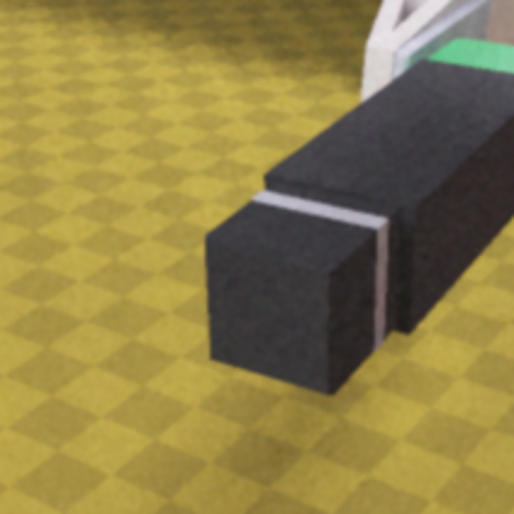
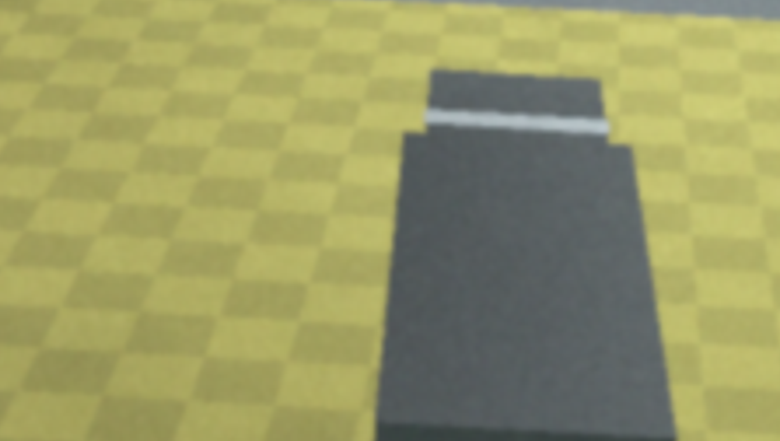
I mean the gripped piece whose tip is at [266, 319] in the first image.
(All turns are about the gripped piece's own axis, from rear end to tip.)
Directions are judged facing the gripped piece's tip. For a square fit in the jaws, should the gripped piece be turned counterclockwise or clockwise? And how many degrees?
clockwise, 5°
